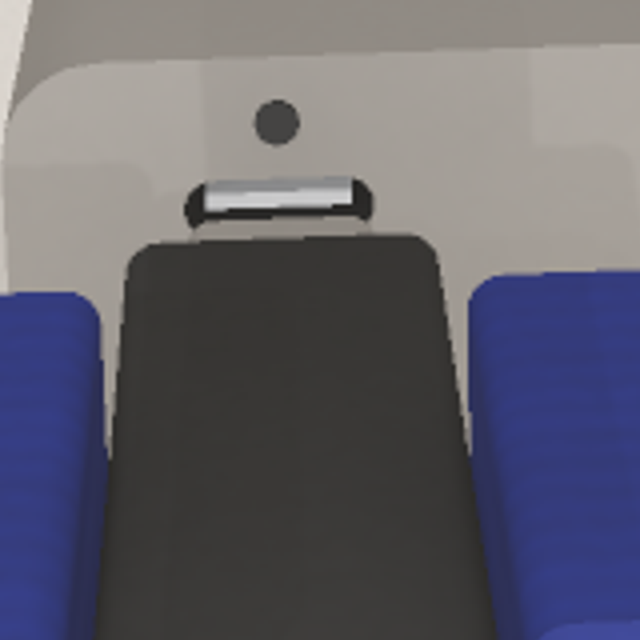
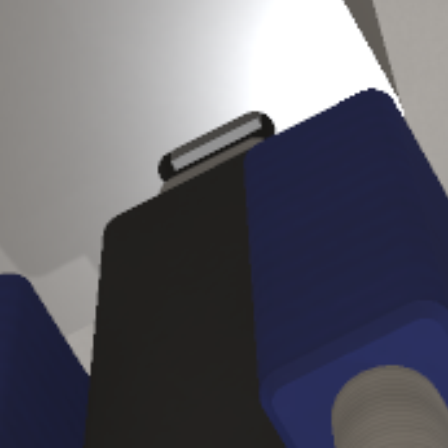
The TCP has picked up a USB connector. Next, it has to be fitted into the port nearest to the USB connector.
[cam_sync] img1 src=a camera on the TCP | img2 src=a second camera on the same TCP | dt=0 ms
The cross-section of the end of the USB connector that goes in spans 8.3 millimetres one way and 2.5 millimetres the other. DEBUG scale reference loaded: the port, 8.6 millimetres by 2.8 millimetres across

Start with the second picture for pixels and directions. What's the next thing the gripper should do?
It's lined up and straight, so guide it straight in.
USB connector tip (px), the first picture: [281, 242]
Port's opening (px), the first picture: [279, 207]
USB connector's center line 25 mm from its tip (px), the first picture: [293, 592]
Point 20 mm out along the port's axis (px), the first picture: [287, 457]
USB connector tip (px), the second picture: [216, 173]
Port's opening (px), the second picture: [216, 149]
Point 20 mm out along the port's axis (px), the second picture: [222, 320]
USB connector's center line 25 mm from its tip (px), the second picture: [225, 413]
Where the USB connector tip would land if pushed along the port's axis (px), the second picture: [216, 150]
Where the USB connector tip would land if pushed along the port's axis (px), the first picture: [280, 207]
